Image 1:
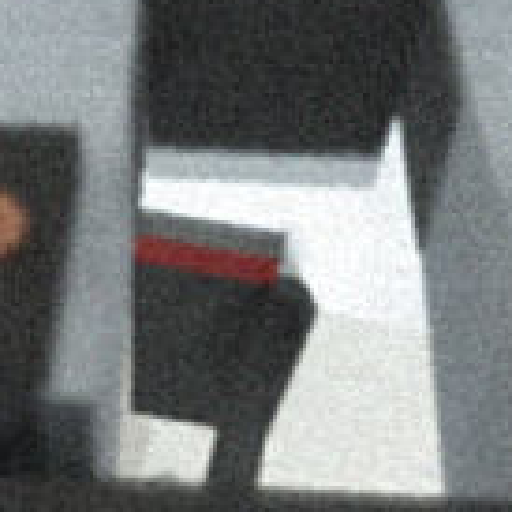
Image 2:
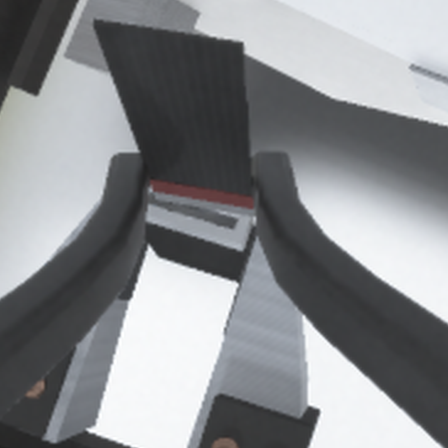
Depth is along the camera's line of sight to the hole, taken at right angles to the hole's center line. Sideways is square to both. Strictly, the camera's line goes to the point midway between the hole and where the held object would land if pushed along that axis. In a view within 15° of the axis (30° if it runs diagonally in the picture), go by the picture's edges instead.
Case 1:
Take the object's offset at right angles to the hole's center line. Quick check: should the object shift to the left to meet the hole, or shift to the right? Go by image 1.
It should shift to the right.
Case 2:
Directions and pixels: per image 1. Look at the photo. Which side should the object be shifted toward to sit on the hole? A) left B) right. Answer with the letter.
B
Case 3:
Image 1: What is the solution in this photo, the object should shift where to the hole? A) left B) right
B
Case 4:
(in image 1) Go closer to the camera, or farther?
Farther.
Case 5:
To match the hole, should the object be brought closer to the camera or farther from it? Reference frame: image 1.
Farther
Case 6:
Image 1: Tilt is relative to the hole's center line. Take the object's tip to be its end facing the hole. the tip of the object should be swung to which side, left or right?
left
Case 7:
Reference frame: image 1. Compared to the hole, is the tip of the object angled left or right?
Right.
